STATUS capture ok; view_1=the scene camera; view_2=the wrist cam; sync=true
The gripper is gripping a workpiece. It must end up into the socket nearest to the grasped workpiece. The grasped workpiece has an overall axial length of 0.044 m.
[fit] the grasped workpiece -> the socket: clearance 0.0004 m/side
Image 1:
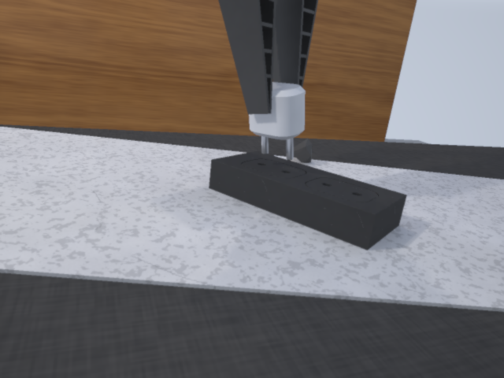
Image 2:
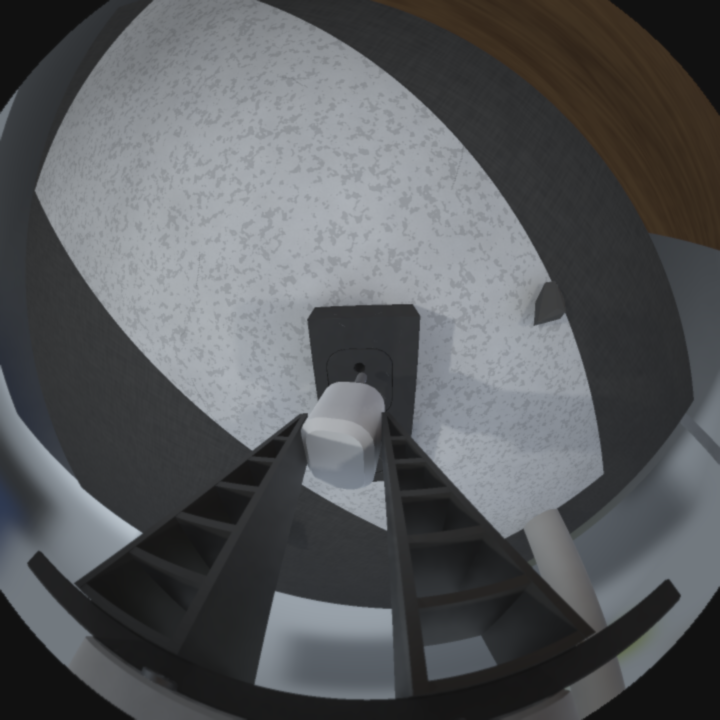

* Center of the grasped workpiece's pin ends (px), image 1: (277, 156)
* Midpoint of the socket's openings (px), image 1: (273, 167)
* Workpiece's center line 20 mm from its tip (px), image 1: (276, 125)
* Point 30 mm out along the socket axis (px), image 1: (280, 121)
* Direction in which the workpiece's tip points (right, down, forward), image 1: [0.05, 0.90, 0.44]
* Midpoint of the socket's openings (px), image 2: (360, 385)
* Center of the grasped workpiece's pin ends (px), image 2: (363, 394)
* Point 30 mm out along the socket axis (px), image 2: (359, 426)
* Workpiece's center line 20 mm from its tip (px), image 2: (352, 420)
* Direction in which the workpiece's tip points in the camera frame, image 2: [0.22, -0.37, 0.90]
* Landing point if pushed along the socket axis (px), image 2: (363, 385)
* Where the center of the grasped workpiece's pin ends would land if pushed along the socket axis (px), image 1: (275, 167)
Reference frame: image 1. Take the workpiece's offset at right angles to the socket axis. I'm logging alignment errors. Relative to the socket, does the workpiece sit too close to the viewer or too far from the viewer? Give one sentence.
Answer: It sits too far from the viewer.
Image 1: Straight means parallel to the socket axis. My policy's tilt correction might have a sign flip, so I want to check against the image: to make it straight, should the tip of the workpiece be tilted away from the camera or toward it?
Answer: The tip should be tilted toward the camera.
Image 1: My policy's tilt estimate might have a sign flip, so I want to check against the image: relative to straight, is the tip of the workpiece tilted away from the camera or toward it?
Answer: The tip is tilted away from the camera.
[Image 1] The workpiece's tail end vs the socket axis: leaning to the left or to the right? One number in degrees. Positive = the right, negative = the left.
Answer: -8.6
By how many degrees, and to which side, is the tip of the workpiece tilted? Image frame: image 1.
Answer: 8.6° to the right
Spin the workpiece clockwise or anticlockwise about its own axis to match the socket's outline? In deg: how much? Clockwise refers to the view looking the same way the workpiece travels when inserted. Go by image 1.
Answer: 0.1° clockwise
